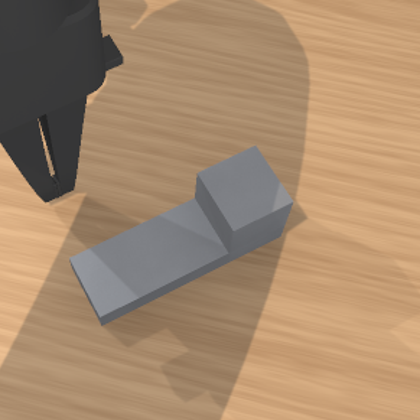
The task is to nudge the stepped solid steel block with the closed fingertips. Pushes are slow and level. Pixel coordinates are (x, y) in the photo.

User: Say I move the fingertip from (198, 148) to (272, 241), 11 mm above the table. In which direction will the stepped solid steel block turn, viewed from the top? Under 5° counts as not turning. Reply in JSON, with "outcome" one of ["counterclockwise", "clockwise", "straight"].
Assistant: {"outcome": "clockwise"}
